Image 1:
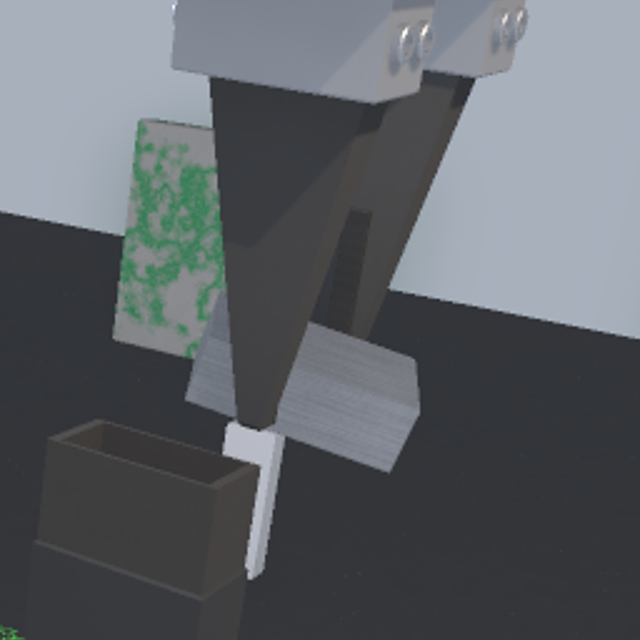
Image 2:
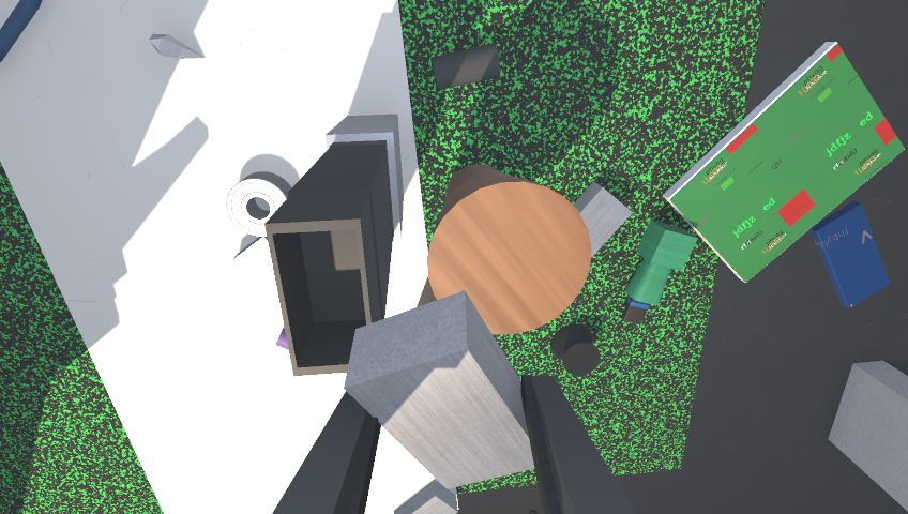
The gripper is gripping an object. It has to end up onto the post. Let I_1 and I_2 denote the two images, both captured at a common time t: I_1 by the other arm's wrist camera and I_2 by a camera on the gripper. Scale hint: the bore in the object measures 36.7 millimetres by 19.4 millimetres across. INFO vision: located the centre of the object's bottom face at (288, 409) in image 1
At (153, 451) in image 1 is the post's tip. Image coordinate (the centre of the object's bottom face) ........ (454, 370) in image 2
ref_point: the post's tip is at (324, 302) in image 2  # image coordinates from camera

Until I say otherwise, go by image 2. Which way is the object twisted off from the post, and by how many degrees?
Counterclockwise, 24.4°

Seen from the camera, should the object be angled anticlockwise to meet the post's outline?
No

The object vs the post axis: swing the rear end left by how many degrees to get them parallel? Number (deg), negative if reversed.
-2.0

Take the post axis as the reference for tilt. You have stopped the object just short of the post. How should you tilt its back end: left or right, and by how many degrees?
Right, 2.0°

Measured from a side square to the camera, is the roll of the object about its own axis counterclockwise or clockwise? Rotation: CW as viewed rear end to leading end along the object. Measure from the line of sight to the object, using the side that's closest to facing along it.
counterclockwise

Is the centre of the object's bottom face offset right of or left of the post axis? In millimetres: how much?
right, 27.9 mm

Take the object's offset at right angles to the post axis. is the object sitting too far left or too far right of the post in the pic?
too far right

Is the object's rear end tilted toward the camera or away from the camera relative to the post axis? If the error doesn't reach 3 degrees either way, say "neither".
away

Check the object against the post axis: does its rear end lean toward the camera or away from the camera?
away

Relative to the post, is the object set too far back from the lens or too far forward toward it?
Too far back from the lens, 10.7 mm.

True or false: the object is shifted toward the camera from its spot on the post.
False

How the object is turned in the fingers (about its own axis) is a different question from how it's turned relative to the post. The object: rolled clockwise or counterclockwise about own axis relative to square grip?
counterclockwise
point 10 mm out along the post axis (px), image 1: (160, 400)
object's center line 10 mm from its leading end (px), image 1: (308, 365)
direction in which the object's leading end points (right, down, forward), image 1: [-0.27, 0.80, 0.53]
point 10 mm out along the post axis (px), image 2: (315, 327)
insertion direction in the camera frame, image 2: [-0.08, -0.38, 0.92]
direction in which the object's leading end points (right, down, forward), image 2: [-0.01, -0.62, 0.78]
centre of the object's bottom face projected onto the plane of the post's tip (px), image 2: (452, 353)
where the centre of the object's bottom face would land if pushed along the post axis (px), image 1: (283, 441)
